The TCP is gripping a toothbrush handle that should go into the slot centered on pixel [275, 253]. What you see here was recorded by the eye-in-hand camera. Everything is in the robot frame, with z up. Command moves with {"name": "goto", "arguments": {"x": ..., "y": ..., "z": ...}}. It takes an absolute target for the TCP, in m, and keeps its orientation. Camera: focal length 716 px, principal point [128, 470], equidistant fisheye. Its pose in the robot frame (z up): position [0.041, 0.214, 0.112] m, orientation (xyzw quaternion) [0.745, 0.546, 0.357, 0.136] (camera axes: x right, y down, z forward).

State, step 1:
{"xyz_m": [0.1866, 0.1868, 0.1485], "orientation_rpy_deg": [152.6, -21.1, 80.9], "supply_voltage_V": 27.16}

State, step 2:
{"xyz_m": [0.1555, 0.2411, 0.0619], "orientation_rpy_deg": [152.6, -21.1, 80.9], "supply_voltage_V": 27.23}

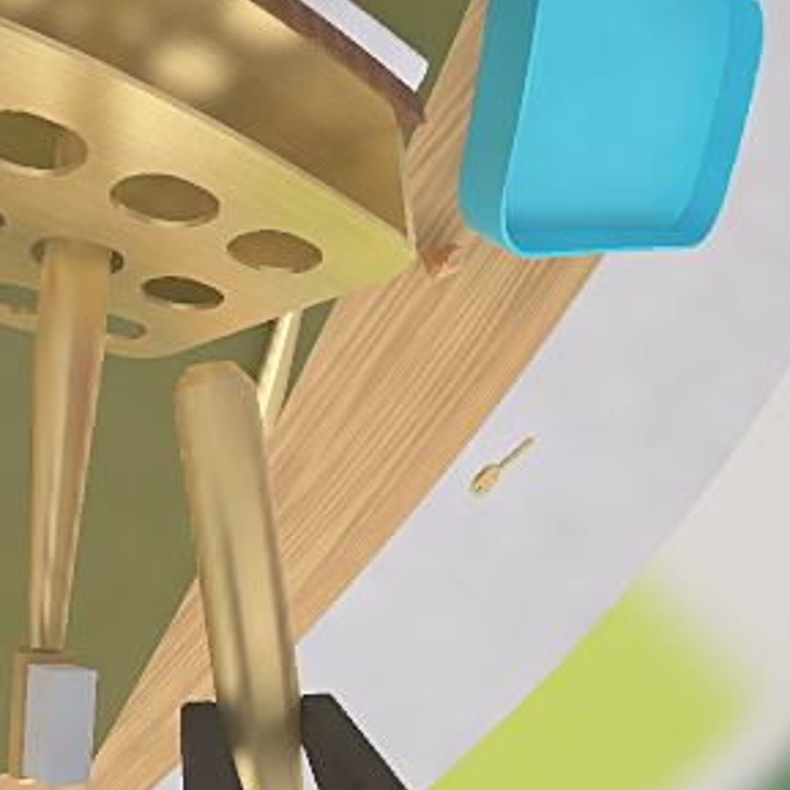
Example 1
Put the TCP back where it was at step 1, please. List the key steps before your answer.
Now at [0.1555, 0.2411, 0.0619]
Move by [0.0311, -0.0543, 0.0866]
x: 0.1555 + 0.0311 = 0.1866
y: 0.2411 - 0.0543 = 0.1868
z: 0.0619 + 0.0866 = 0.1485
Answer: {"name": "goto", "arguments": {"x": 0.1866, "y": 0.1868, "z": 0.1485}}

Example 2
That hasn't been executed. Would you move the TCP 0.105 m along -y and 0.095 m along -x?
{"name": "goto", "arguments": {"x": 0.0605, "y": 0.1361, "z": 0.0619}}

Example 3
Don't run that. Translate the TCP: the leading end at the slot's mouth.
{"name": "goto", "arguments": {"x": 0.1499, "y": 0.2671, "z": 0.0419}}

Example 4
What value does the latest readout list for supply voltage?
27.23 V
